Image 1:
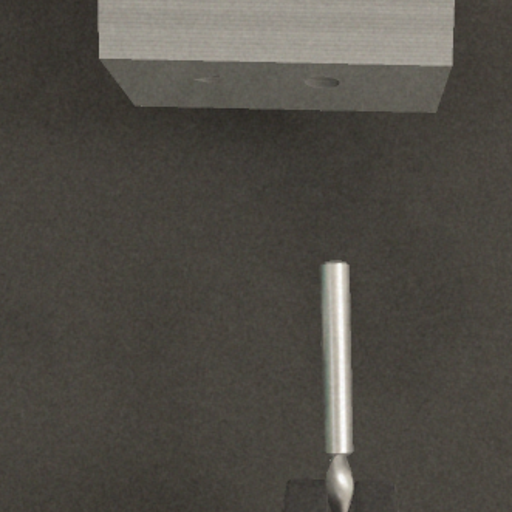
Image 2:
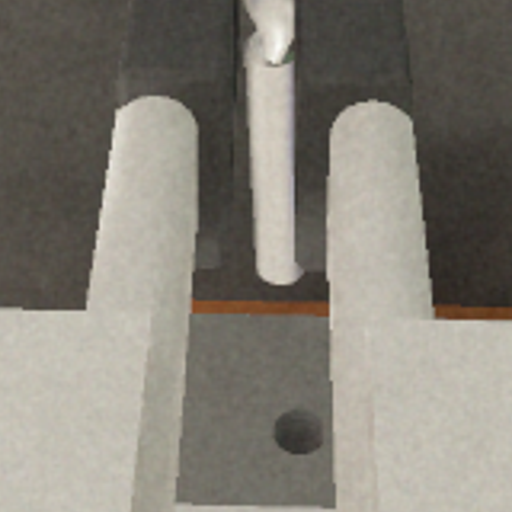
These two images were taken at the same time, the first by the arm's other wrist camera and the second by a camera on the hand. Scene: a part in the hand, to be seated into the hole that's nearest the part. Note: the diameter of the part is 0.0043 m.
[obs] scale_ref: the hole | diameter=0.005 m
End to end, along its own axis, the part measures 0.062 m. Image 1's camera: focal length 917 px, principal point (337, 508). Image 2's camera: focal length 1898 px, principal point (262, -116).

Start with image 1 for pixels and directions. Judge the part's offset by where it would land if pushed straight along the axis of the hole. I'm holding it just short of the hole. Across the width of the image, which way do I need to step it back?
To the left.

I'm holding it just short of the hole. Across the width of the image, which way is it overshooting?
To the right.

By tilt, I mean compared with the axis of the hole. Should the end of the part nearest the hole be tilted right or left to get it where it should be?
right

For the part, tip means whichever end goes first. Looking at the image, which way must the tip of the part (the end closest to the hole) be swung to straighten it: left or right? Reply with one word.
right
